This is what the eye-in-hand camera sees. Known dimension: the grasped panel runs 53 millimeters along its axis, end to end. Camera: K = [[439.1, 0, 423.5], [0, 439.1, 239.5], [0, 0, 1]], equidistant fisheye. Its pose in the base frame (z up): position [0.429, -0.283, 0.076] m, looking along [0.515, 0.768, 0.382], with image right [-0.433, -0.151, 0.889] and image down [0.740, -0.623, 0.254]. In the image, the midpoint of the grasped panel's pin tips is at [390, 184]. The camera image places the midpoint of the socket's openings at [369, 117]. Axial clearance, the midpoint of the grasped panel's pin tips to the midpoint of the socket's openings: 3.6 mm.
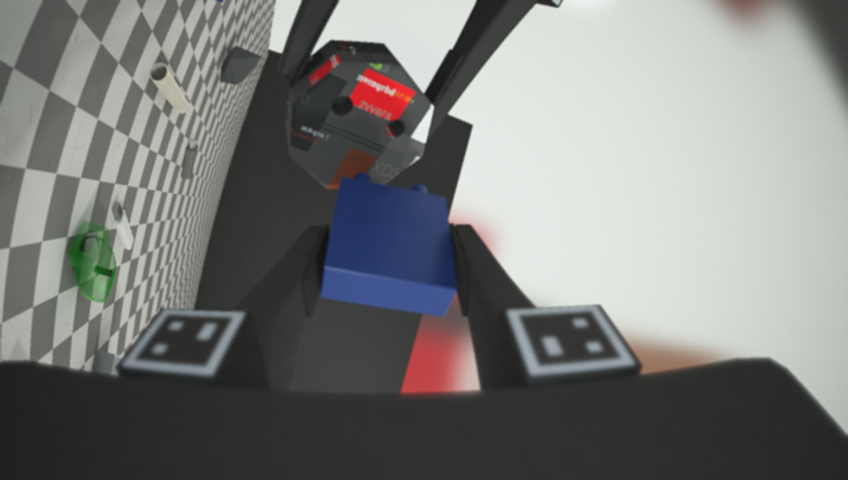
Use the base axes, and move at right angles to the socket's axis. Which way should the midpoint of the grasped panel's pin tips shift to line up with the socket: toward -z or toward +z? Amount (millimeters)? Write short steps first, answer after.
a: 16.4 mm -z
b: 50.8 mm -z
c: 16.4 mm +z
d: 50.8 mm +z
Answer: Move to the right ≈ 2.9 mm, along [-0.70, 0.13, 0.70]
Move further from the camera ≈ -26.7 mm, along [0.71, 0.13, 0.69]
z: 2.9 × 0.7 + -26.7 × 0.69 = -16.4 mm
Final answer: a
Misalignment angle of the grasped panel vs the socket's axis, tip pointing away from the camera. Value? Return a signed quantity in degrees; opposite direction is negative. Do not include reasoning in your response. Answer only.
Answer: 7
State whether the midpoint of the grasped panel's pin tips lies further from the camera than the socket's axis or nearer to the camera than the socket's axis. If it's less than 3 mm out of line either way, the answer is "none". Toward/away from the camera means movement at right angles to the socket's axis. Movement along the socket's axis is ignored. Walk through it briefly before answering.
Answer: Tip at [390, 184], socket at [369, 117]
Gap along the axis ≈ 3.6 mm
Pushed straight in, it lands at [388, 178]
Its miss has a component of 63.3 px further from the camera
Scale that way ≈ 2.37 px/mm
Offset = 63.3 / 2.37 = 26.7 mm
Final answer: Further
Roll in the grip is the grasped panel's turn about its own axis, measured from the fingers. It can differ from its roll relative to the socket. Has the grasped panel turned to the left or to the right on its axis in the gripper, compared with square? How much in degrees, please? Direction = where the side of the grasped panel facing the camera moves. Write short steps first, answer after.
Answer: Across its tip, its midline runs from [354, 177] to [426, 191]
Square in the fingers, that would run from [354, 185] to [427, 184]
So it's rolled about 15° to the right
Final answer: Right, 15°
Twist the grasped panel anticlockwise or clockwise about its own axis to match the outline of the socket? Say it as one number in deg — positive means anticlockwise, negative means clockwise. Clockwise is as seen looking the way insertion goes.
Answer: -19
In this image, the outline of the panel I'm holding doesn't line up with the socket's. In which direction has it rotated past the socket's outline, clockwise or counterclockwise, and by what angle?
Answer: Counterclockwise, 19°.
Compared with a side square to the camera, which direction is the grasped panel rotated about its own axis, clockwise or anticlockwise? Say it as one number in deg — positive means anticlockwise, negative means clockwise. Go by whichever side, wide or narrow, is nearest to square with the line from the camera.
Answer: -11
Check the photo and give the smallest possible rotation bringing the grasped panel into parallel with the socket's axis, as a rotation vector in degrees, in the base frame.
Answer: [-15, -1, -5]
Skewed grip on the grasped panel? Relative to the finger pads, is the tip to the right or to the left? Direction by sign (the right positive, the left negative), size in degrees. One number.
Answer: 0
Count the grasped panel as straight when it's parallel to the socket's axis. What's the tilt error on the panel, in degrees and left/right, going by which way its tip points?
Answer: 14° right
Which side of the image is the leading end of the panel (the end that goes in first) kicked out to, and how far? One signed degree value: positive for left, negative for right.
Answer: -14°
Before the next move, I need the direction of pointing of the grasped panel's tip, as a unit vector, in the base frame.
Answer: [-0.08, 0.99, 0.08]
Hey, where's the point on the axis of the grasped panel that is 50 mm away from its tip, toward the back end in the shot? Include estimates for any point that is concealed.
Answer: [387, 286]
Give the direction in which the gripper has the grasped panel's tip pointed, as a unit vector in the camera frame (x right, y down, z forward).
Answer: [-0.04, -0.66, 0.75]
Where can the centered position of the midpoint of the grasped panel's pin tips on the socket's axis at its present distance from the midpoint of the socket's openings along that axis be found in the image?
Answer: [371, 122]
